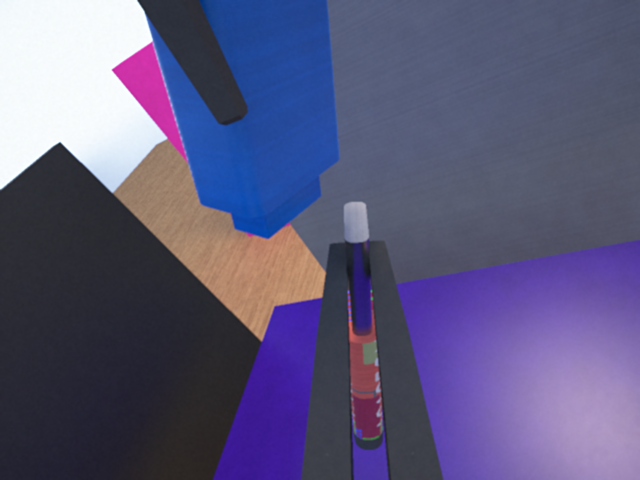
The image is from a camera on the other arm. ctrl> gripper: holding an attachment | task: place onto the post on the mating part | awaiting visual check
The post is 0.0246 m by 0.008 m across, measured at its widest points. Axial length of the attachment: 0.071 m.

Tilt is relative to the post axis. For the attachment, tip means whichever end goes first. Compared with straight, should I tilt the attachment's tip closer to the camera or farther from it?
Farther from the camera.

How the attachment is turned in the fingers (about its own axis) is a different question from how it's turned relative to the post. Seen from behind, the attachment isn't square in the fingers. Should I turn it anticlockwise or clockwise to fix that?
anticlockwise

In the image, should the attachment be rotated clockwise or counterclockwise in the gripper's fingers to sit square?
counterclockwise

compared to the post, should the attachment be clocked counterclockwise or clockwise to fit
counterclockwise

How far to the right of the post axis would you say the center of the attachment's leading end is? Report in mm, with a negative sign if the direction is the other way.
-25.9

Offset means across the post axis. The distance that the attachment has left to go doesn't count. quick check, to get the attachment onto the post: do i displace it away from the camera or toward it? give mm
toward the camera, 6.1 mm

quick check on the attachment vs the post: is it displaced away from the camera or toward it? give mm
away from the camera, 6.1 mm

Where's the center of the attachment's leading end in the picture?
(280, 211)

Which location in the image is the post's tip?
(355, 220)

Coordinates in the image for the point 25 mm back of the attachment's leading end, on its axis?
(268, 144)

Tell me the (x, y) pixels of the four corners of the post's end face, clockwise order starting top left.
(343, 202), (365, 201), (369, 241), (344, 243)

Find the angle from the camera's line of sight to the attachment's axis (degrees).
61°

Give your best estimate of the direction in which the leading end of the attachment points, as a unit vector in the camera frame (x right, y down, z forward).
[0.10, 0.82, 0.56]

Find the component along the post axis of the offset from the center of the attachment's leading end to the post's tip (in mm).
3.7 mm

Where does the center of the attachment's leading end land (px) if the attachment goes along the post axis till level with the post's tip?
(281, 220)

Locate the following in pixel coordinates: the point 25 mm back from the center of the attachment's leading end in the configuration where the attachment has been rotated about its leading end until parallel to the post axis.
(267, 146)

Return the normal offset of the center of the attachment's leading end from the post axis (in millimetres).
26.6 mm
